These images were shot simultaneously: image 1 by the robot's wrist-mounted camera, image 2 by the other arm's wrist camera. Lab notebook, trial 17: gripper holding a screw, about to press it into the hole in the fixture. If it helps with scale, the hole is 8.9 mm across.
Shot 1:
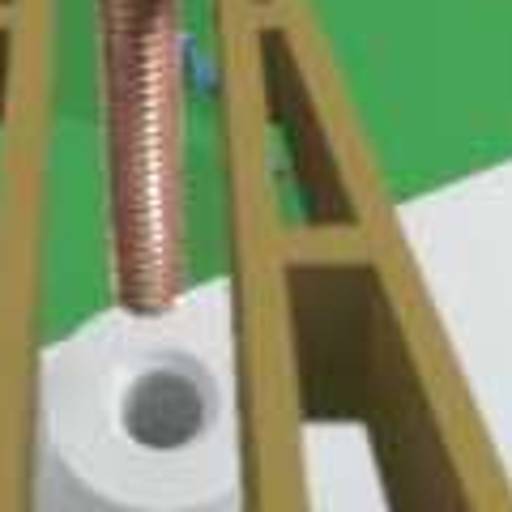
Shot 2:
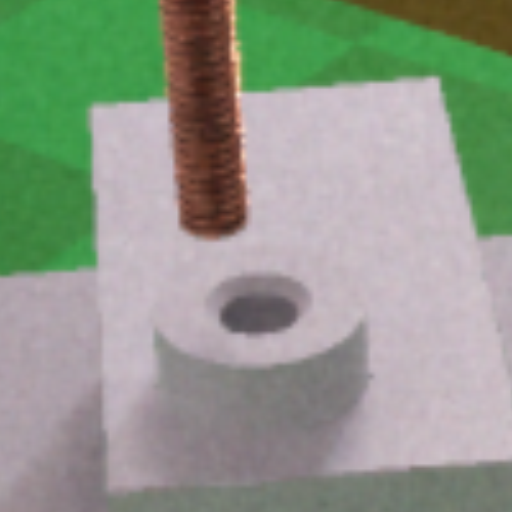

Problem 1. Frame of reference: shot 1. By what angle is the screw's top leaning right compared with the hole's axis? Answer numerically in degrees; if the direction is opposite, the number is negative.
-1
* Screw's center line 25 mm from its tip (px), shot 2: [198, 26]
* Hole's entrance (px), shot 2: [258, 303]

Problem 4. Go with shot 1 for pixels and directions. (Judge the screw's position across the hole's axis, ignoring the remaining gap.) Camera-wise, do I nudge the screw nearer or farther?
nearer

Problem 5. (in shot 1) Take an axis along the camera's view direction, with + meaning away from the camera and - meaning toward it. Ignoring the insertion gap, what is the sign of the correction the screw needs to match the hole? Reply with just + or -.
-
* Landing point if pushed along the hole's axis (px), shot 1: [148, 363]
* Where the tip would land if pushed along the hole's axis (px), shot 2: [220, 303]
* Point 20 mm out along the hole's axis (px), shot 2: [248, 151]
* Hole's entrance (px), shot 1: [161, 398]
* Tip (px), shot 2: [214, 221]
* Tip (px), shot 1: [148, 287]
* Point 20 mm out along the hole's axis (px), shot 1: [162, 256]
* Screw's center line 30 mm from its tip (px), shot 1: [140, 62]
